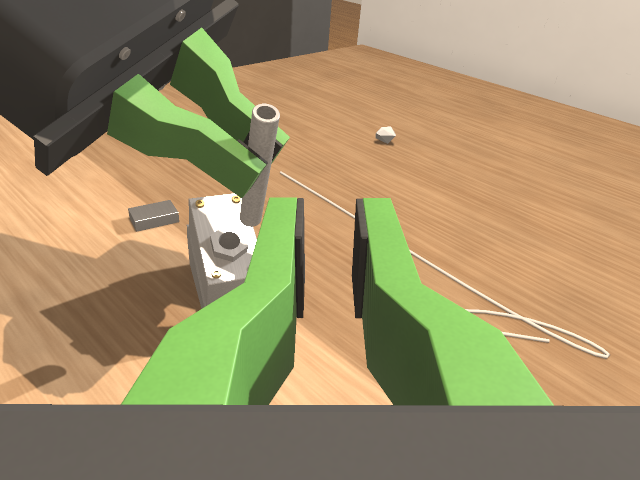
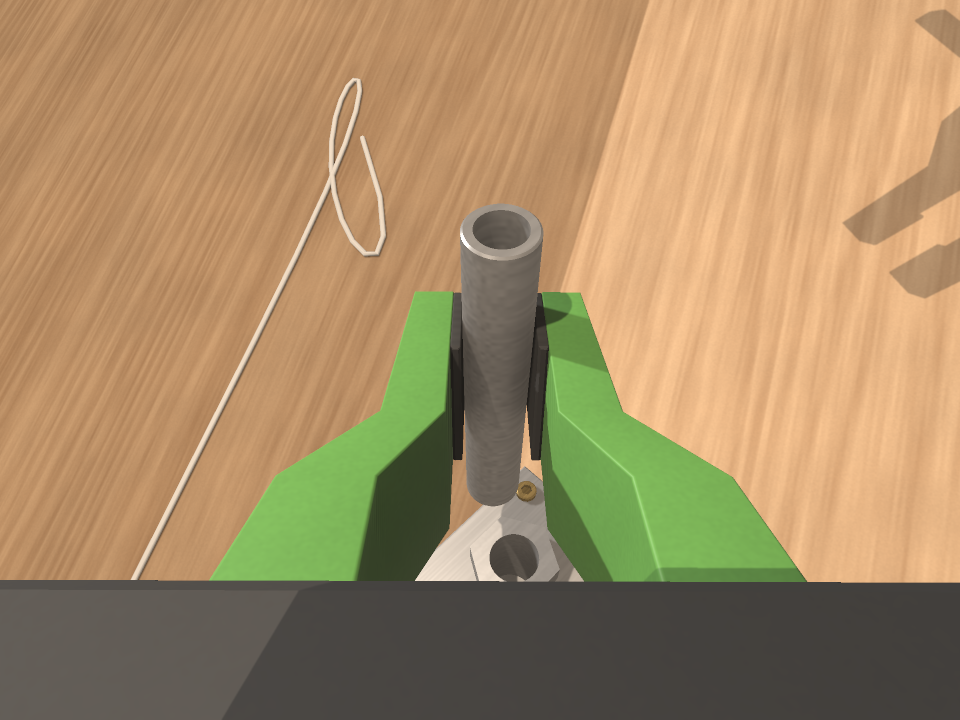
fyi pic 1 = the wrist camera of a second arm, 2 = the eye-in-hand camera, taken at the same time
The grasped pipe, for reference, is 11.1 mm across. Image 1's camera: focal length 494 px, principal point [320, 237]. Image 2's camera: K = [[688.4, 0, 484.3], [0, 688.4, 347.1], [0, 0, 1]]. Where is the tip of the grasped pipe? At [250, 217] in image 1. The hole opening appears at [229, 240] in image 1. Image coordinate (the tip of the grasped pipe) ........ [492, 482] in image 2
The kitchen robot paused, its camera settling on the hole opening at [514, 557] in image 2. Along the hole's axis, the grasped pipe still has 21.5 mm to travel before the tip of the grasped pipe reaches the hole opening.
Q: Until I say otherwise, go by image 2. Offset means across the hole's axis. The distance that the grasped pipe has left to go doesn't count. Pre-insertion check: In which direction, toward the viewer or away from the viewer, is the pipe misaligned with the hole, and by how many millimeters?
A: Away from the viewer, 7.6 mm
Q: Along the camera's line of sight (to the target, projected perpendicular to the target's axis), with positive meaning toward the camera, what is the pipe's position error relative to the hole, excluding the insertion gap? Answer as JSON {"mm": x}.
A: {"mm": -7.6}
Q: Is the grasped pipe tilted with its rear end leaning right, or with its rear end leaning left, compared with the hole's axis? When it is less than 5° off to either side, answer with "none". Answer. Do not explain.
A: none
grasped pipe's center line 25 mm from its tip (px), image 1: [255, 186]
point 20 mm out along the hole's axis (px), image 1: [231, 218]
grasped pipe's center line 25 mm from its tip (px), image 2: [494, 418]
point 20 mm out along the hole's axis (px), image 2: [518, 520]
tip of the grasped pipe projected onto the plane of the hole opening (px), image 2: [491, 524]
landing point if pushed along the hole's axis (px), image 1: [247, 241]
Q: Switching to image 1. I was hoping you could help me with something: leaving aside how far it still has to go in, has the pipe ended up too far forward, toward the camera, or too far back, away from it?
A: back
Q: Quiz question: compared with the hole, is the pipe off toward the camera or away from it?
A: Away from it
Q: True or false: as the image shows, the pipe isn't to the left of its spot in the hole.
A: True
